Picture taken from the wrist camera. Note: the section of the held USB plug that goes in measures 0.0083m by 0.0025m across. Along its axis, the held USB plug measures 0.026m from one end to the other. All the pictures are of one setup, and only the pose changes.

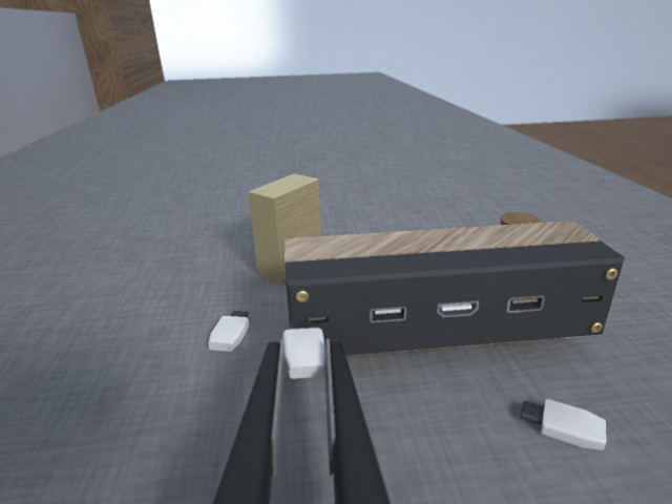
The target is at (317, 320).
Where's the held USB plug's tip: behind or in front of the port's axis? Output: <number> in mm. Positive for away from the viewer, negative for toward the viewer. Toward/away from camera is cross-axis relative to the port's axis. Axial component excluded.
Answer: +0.6
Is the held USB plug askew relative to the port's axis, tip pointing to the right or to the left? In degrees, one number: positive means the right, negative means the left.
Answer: -2.7
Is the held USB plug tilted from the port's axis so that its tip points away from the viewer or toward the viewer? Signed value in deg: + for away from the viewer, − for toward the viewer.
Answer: 0.0
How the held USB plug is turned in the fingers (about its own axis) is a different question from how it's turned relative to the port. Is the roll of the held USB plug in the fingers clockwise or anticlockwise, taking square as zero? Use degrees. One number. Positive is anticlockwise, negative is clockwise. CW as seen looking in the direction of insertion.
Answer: +0.4
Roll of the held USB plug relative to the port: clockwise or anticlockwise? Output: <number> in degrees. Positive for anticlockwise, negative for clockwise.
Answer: -3.7

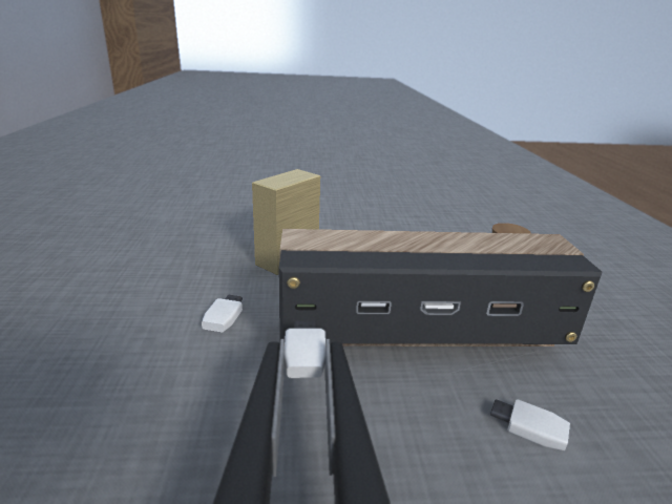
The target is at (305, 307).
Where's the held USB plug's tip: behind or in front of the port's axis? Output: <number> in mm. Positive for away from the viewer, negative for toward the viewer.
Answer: 0.0
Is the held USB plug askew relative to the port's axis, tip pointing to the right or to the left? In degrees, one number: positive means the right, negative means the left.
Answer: 0.0
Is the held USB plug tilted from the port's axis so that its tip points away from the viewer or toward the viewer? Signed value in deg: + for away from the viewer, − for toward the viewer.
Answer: 0.0
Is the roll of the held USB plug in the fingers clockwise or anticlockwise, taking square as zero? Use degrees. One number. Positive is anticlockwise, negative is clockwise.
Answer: 0.0
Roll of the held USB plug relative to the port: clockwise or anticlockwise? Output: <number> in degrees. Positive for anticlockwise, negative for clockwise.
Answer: 0.0

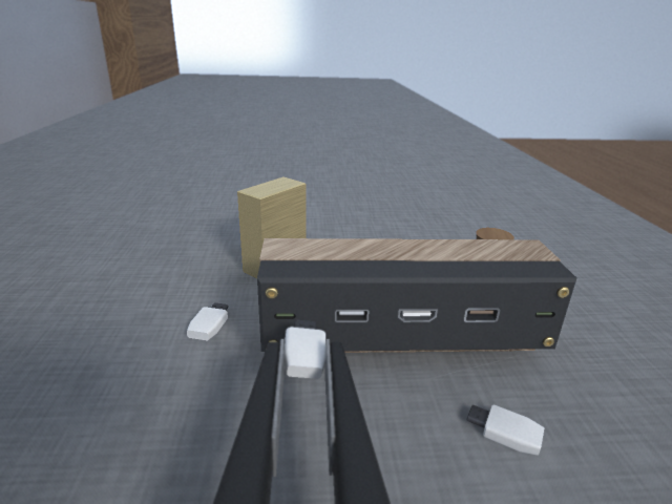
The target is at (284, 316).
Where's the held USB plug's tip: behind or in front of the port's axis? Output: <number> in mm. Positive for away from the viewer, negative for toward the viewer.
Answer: -5.8
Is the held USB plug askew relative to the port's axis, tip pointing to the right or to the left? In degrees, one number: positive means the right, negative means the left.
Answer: 0.0
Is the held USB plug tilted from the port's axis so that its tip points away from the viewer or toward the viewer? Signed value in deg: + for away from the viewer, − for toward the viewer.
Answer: 0.0
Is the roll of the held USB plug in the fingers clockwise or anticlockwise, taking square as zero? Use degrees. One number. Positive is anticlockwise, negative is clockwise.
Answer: -6.6
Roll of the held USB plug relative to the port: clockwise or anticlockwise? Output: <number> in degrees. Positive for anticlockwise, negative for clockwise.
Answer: -7.4

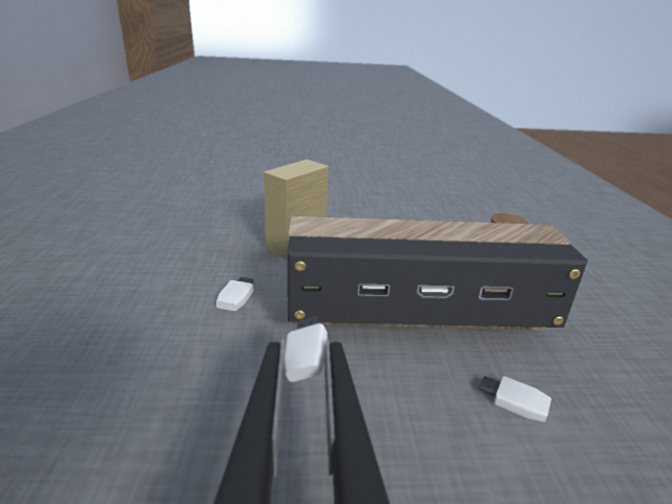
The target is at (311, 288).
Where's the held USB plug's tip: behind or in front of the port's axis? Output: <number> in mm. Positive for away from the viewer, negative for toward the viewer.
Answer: -3.9
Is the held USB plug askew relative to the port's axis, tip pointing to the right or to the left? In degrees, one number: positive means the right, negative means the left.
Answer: +1.9
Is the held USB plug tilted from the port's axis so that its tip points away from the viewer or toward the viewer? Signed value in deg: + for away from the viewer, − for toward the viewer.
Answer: -2.2
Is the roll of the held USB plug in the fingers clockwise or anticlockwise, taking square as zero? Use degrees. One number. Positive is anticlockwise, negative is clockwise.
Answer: +23.6
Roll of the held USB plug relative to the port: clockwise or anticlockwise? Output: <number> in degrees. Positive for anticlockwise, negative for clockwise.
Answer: +23.5

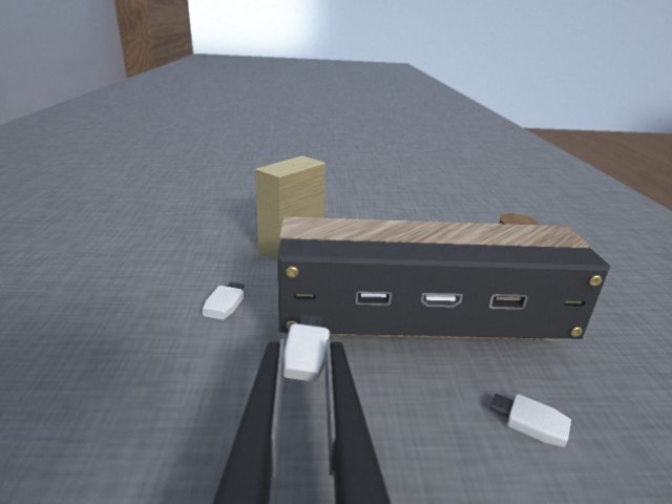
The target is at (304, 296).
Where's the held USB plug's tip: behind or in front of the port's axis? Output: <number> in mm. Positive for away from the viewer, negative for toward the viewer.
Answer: +1.4
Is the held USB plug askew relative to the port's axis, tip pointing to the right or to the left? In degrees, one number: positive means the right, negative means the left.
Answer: +6.4
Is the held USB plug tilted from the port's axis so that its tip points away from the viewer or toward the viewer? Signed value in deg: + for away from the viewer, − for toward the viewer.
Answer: -7.5
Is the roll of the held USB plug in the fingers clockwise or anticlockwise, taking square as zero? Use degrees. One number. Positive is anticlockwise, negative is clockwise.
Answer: -2.0
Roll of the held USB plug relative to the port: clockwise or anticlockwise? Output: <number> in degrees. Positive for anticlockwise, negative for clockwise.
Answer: -2.7

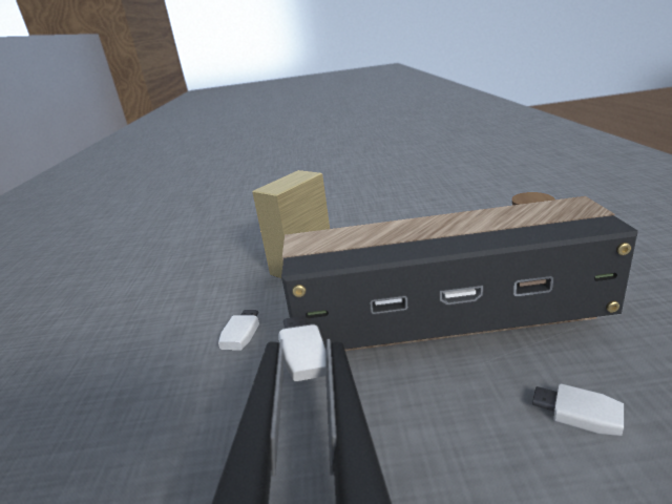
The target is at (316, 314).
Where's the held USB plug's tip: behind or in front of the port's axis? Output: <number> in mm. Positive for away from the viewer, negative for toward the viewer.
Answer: +1.6
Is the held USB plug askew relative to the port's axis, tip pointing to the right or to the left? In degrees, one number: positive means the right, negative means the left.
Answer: -13.1
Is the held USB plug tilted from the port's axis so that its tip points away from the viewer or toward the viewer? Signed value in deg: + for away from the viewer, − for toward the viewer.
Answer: -6.7
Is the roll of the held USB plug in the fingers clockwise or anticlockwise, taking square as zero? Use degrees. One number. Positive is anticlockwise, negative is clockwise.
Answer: -0.8
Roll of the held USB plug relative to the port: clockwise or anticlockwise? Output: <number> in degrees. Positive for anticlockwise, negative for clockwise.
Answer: -9.3

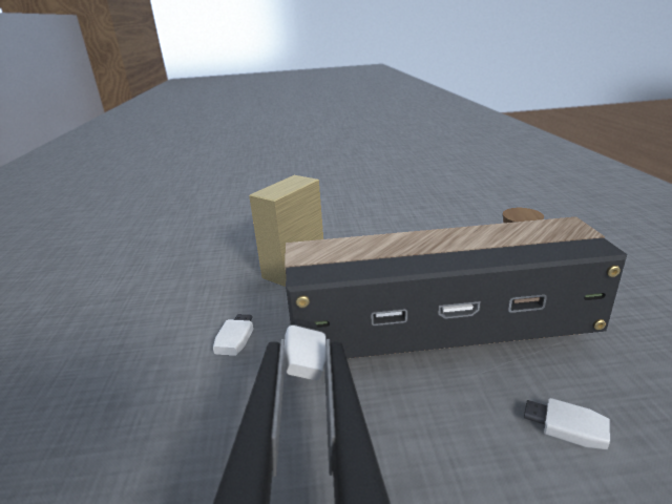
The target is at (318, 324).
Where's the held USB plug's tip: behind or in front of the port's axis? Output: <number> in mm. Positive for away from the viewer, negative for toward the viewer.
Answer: -1.4
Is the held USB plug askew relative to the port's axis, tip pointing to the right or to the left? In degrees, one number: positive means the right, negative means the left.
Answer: +2.0
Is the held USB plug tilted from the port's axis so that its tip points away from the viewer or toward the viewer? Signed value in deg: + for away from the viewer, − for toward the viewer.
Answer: +0.8
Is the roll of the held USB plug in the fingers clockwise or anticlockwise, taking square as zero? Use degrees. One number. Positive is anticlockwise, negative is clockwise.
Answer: -16.1
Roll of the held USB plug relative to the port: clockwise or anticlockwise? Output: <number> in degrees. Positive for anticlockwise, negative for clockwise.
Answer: -22.1
